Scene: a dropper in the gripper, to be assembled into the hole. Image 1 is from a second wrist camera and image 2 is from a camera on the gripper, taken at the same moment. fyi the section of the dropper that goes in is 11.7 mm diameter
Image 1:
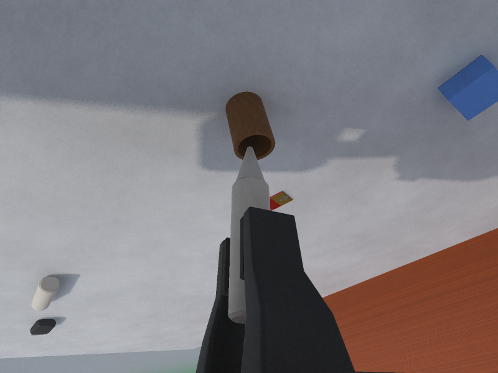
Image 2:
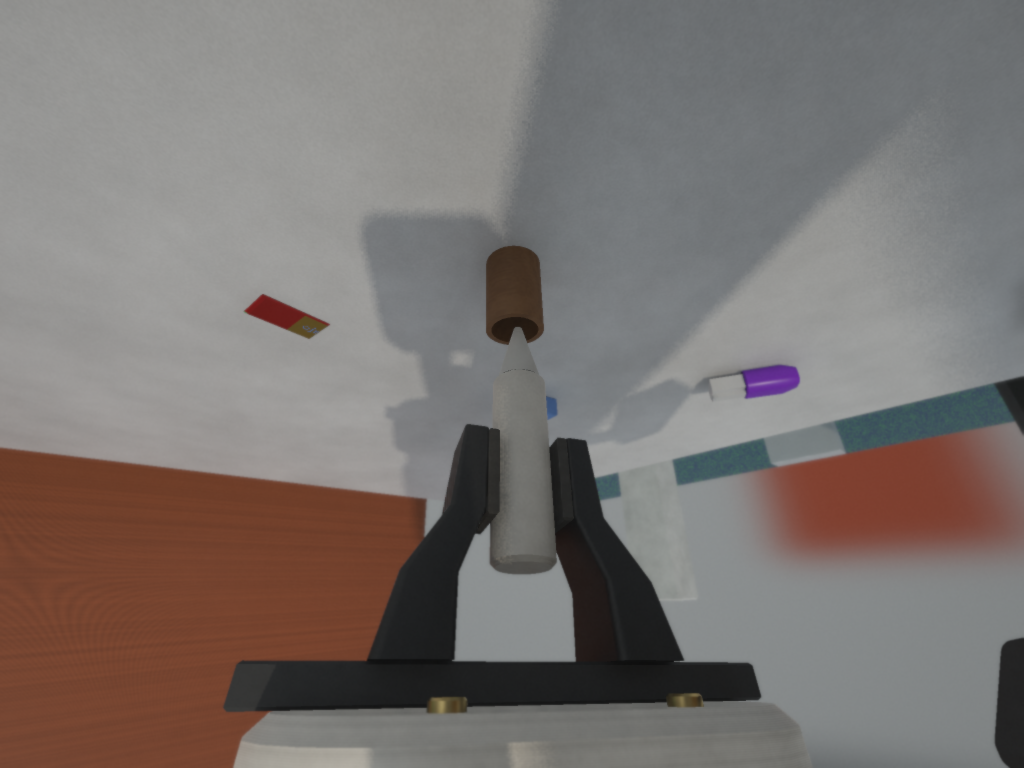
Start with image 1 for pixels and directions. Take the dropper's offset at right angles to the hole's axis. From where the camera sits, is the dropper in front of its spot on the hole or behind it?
in front
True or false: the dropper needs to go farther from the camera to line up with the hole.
True
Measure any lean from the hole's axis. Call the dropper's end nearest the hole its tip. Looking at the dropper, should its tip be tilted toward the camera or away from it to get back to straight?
toward
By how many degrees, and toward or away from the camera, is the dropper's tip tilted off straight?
2 degrees, away from the camera.
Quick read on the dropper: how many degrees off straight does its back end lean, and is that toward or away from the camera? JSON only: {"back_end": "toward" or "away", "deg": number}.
{"back_end": "toward", "deg": 2}
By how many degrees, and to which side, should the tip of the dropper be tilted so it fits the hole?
10° to the left
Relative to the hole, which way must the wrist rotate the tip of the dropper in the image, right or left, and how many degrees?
Left, 10 degrees
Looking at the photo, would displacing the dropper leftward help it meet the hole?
No
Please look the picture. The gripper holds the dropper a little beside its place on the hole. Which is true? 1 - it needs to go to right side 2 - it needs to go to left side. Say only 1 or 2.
1
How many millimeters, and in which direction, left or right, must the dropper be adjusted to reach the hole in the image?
2.1 mm, right
